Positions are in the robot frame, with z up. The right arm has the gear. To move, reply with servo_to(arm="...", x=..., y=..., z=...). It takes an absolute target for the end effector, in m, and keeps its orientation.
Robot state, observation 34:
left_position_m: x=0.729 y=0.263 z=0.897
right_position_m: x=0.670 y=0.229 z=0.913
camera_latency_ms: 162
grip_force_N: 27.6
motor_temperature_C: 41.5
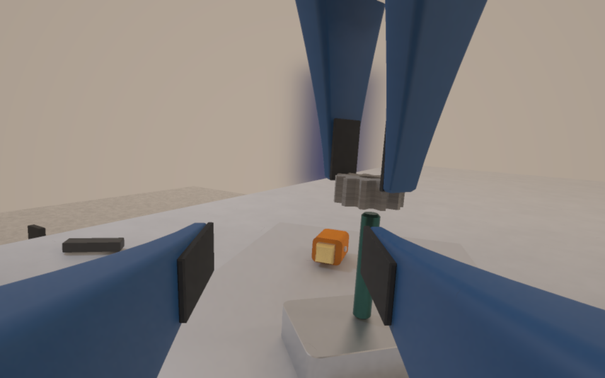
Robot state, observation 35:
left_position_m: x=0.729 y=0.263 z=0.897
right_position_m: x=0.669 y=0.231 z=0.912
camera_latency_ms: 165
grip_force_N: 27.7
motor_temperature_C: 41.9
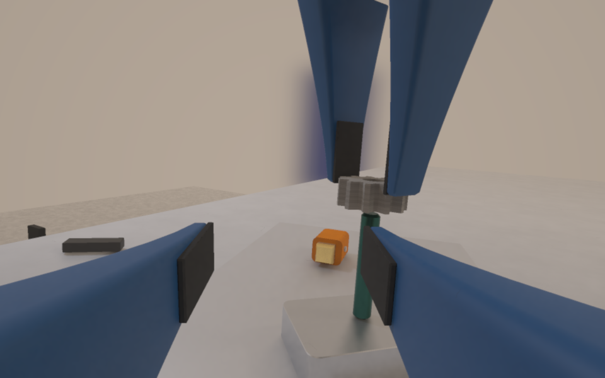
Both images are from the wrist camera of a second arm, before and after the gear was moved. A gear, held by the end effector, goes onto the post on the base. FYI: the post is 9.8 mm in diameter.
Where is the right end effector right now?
x=0.669 y=0.231 z=0.912

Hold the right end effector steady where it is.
servo_to(arm="right", x=0.669, y=0.231, z=0.912)

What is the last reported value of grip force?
27.7 N

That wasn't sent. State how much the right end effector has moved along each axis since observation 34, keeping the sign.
x=-0.001 y=0.002 z=-0.001
